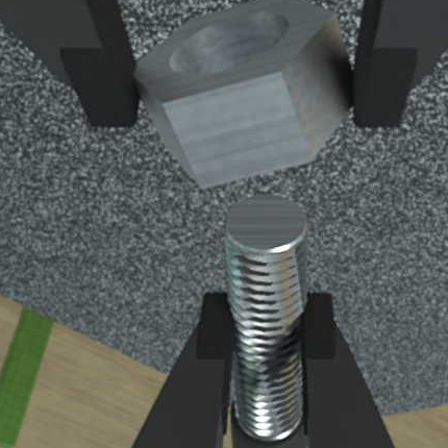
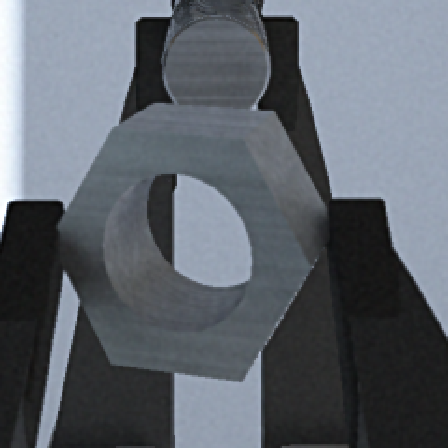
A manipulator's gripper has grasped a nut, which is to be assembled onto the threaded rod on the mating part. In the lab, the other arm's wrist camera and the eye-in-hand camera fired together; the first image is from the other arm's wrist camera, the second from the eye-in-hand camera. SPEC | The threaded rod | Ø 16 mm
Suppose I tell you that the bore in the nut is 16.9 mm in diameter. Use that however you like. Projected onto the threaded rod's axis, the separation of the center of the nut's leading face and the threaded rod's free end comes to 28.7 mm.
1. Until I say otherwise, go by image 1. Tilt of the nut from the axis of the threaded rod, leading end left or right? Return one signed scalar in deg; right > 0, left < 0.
17
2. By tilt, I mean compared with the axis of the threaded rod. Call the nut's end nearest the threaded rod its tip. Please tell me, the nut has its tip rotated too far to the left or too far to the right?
Too far to the right.
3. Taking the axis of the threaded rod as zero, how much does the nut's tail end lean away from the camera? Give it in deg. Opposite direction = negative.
3
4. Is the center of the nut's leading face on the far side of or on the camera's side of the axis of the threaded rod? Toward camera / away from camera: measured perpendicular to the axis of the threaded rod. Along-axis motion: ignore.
camera's side
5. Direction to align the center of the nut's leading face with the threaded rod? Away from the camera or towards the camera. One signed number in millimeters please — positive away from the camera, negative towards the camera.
10.5
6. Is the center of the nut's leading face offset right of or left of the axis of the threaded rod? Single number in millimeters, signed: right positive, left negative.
-0.6
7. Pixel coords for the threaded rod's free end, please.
(265, 220)
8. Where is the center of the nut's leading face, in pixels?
(260, 123)
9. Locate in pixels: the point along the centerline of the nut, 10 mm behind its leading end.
(237, 64)
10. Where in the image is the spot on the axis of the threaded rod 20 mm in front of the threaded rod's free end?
(264, 130)
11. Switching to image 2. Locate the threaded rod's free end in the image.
(216, 69)
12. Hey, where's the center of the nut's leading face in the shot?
(214, 215)
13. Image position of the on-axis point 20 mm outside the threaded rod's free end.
(215, 107)
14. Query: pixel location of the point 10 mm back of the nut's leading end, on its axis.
(186, 242)
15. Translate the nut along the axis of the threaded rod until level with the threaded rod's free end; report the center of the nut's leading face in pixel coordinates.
(215, 142)
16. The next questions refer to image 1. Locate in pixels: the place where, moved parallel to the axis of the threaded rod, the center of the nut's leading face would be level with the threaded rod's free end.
(263, 263)
